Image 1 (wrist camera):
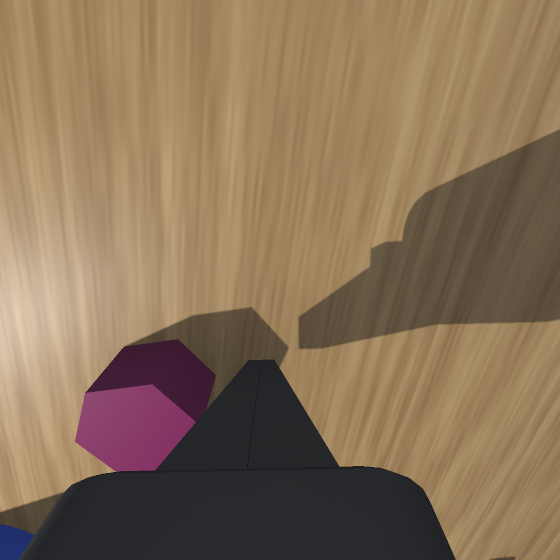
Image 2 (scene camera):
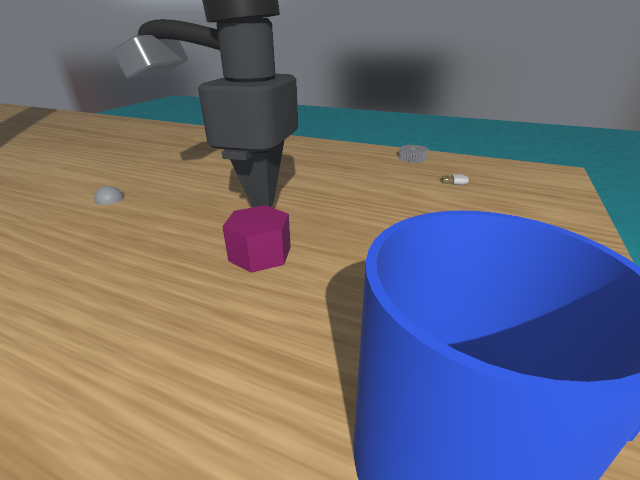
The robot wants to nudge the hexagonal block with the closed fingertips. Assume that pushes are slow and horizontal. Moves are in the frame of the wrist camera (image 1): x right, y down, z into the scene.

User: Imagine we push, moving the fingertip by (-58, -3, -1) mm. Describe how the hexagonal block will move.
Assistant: It slides, and turns counterclockwise by about 35° (seen from above).
